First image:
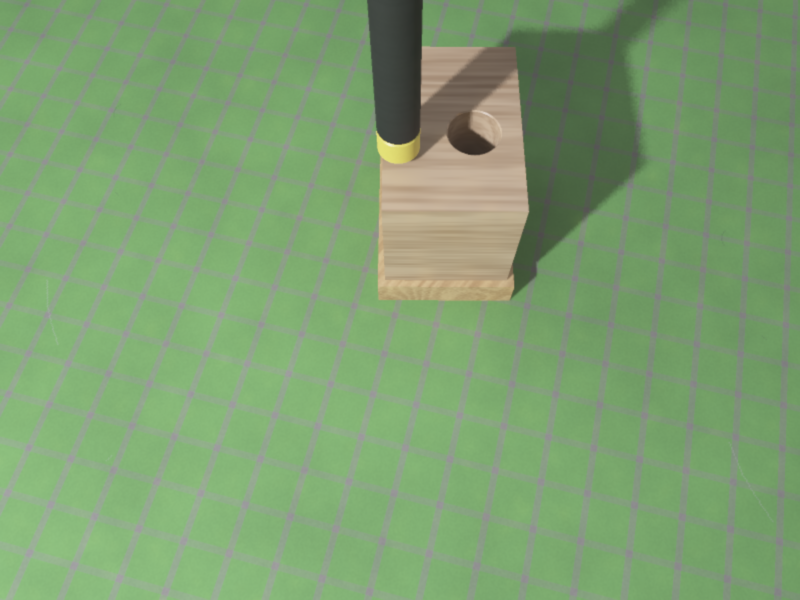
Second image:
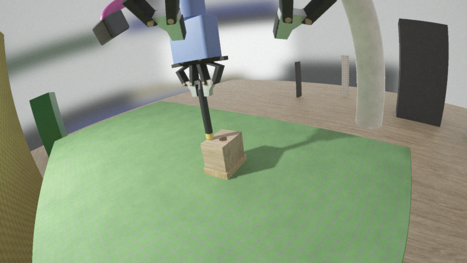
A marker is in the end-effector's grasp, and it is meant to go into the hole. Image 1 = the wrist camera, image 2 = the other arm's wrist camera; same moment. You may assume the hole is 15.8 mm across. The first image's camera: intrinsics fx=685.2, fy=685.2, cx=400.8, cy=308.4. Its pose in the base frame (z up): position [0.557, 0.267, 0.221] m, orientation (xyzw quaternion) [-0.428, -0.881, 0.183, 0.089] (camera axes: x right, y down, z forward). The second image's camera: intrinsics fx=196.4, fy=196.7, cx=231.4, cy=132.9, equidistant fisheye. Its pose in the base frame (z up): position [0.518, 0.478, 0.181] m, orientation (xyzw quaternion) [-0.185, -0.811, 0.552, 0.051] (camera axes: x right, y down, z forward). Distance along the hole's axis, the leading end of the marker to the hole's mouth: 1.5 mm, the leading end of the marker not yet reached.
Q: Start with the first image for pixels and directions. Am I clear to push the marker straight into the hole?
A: Not yet. Shift the marker 21.6 mm to the right and 8.6 mm further from the camera. Then slide it straight in.
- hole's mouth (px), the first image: (474,132)
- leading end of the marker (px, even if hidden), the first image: (398,148)
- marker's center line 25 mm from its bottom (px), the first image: (397,88)
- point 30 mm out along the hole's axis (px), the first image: (485,58)
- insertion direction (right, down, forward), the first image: [0.00, 0.40, 0.92]
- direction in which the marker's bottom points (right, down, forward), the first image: [0.01, 0.40, 0.92]
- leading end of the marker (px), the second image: (210,138)
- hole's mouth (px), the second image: (224,138)
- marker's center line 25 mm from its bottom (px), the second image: (207,123)
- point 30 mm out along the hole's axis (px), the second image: (221,121)
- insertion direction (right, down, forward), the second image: [0.12, 0.92, 0.38]
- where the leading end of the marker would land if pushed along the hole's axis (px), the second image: (210,138)
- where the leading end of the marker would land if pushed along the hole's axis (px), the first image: (398,151)
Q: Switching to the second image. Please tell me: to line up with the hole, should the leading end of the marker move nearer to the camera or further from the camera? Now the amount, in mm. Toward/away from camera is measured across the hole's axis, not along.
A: 8.6 mm nearer
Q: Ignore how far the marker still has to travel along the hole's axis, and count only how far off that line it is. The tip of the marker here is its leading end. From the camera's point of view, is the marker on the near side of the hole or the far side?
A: The far side.
